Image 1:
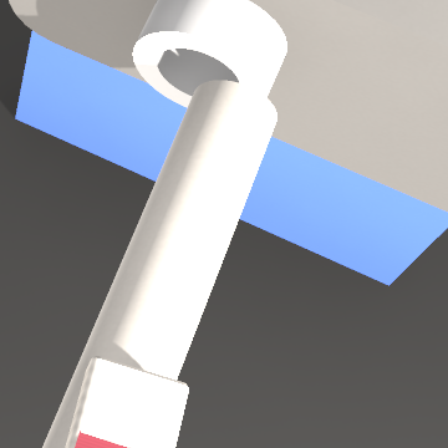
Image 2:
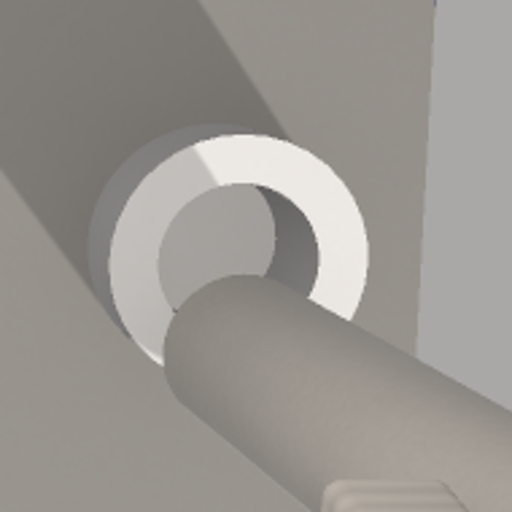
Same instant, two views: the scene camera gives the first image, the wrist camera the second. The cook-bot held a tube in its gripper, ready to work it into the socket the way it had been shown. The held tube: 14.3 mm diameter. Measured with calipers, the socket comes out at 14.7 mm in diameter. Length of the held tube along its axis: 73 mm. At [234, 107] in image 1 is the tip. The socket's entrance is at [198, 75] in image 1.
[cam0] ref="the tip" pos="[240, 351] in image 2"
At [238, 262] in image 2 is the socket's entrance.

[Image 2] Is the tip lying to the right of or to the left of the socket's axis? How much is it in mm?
Left, 0.2 mm
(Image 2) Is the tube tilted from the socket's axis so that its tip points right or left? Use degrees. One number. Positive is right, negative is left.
-4.3
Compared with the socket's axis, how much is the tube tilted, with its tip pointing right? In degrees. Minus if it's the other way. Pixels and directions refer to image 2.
-4.3
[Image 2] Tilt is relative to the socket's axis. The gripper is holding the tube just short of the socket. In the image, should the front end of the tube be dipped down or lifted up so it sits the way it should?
down
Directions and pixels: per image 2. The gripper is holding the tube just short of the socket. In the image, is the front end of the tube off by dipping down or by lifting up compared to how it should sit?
up
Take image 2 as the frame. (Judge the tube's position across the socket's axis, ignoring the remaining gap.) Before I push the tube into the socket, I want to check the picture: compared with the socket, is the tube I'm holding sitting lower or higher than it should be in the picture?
lower
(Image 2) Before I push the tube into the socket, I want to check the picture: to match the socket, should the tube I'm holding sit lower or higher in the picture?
higher
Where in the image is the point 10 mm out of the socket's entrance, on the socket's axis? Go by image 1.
[176, 122]
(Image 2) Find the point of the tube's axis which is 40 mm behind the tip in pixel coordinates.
[435, 485]
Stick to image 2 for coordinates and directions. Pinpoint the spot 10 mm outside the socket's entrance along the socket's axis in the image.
[269, 281]
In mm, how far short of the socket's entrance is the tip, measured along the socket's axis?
2.8 mm
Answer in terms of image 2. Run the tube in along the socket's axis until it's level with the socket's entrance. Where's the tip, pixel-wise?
[231, 344]
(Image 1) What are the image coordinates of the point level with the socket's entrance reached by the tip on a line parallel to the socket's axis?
[240, 94]
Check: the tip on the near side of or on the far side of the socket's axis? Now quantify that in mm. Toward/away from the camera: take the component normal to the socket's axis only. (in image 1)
Far side, 0.3 mm
